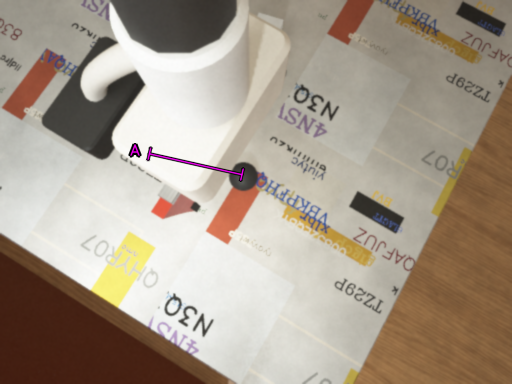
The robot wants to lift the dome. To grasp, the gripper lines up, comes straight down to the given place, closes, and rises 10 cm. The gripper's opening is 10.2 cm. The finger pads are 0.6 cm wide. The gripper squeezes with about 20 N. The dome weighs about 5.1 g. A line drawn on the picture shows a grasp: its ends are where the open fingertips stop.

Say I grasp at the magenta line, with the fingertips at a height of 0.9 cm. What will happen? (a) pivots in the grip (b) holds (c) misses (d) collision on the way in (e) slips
d
